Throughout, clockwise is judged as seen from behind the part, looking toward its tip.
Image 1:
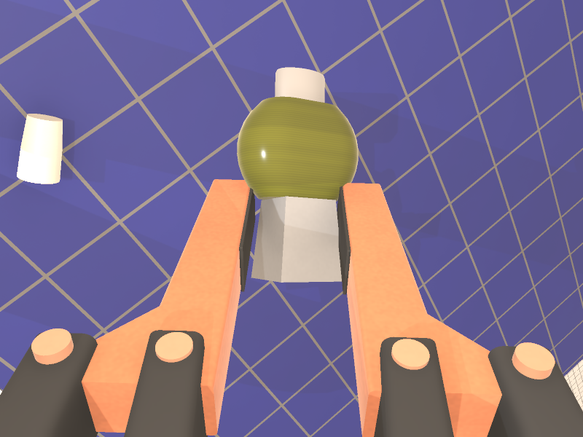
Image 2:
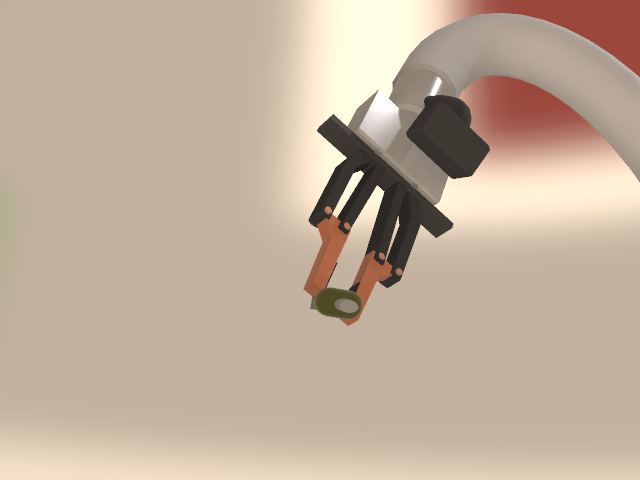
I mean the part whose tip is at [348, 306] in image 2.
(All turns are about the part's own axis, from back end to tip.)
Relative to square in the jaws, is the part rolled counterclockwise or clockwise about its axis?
Clockwise
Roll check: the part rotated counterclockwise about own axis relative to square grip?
No
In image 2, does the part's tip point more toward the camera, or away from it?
Toward
